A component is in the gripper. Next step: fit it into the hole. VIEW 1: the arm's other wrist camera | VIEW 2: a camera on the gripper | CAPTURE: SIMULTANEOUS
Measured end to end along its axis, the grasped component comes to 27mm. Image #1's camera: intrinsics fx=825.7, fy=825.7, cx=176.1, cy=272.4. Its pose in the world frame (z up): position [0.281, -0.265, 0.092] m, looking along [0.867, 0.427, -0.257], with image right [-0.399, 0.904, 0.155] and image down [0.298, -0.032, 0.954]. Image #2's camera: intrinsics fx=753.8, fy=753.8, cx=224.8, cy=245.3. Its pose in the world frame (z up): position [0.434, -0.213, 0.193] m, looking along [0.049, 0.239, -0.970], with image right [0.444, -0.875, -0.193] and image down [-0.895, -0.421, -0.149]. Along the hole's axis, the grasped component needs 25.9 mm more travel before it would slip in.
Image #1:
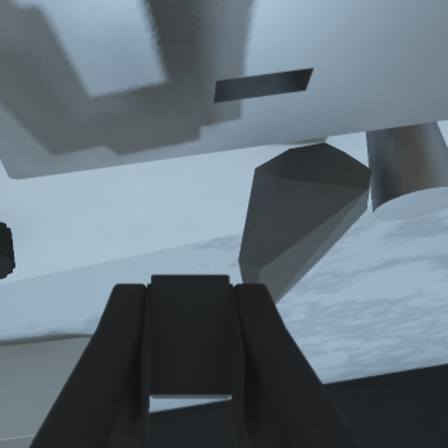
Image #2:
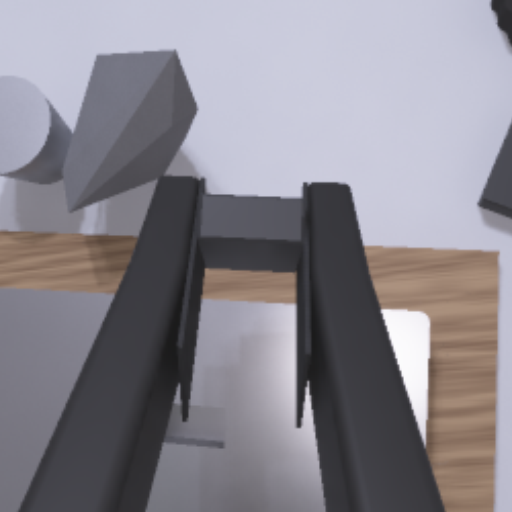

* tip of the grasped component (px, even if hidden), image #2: (251, 251)
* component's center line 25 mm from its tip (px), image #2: (251, 221)
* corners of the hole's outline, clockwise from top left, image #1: (216, 80), (314, 67), (305, 90), (213, 103)

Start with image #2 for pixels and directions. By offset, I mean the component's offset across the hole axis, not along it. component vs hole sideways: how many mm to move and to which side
19.7 mm, left

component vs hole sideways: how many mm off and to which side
19.7 mm, right

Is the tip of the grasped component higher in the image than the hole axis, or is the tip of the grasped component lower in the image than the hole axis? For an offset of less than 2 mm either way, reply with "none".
higher

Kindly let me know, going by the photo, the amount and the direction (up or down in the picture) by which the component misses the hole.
Up, 36.2 mm
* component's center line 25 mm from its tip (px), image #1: (190, 387)
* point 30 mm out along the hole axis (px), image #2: (148, 437)
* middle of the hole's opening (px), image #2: (185, 424)
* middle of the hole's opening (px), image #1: (262, 85)

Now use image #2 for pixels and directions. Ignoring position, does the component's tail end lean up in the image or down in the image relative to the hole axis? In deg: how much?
up, 3.5°

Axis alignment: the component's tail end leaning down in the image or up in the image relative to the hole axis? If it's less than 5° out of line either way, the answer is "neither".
neither
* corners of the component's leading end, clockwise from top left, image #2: (211, 233), (293, 237), (292, 270), (209, 266)
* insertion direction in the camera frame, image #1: [-0.16, -0.95, 0.26]
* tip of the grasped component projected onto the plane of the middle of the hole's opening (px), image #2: (269, 267)
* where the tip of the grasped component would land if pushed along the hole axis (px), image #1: (172, 172)
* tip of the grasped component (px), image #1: (189, 277)

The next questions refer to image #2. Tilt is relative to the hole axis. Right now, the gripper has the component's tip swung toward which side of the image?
Left

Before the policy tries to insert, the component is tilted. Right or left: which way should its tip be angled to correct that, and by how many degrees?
Right, 9.1 degrees
